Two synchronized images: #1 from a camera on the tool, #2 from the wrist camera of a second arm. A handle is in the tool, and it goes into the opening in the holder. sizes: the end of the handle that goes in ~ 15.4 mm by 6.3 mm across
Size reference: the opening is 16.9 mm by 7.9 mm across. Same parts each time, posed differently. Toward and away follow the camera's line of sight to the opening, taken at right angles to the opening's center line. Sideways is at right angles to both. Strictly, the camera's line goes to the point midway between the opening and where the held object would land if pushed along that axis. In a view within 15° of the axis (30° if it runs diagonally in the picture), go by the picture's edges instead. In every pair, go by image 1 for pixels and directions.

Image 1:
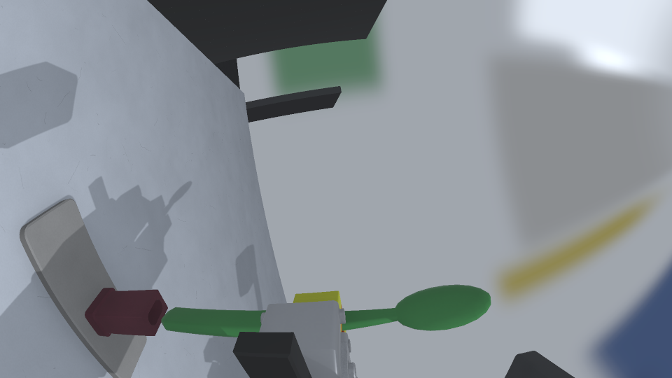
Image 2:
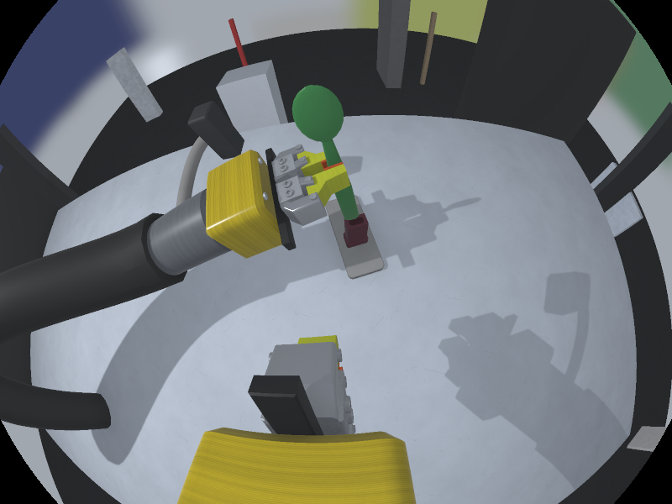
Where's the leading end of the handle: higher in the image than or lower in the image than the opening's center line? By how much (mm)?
Lower, 3.0 mm
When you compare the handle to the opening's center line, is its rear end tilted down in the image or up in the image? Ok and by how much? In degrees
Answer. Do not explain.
Down, 6°
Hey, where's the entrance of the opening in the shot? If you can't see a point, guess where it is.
(155, 312)

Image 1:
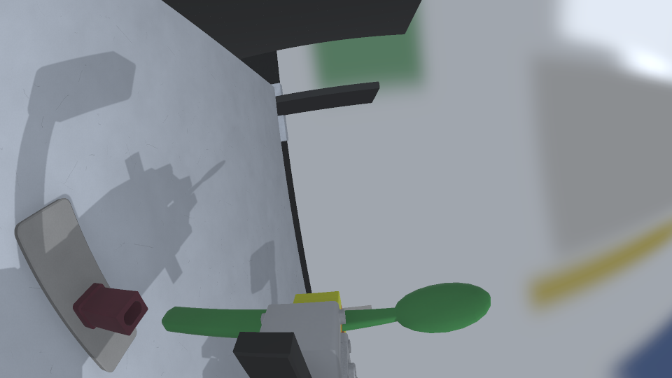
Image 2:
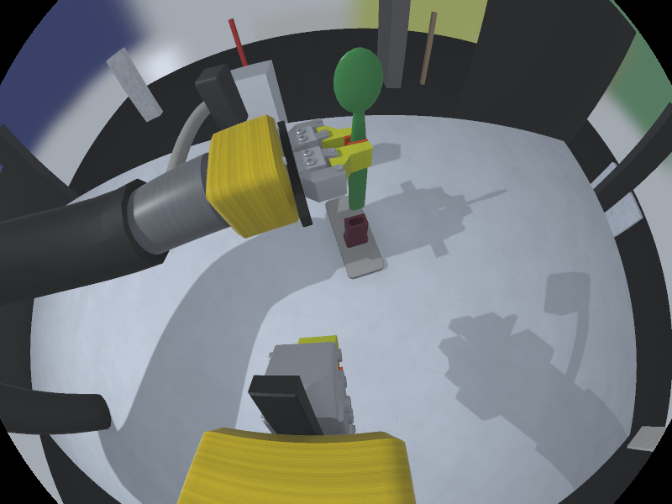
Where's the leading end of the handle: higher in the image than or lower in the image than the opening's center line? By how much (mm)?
0.0 mm
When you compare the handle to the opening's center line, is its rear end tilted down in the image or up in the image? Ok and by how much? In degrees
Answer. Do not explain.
0°
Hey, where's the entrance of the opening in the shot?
(133, 313)
